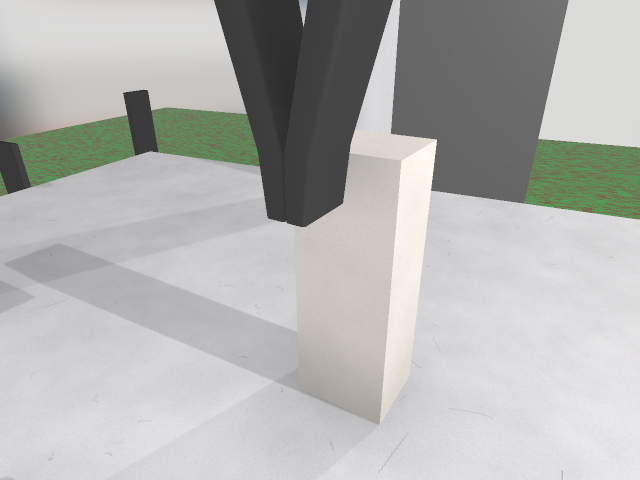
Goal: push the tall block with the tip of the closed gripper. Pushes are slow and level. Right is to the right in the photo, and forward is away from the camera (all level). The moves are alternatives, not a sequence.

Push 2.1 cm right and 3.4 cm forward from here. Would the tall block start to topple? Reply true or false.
true

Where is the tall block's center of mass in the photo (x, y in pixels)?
(359, 278)

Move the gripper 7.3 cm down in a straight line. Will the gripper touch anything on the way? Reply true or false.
false
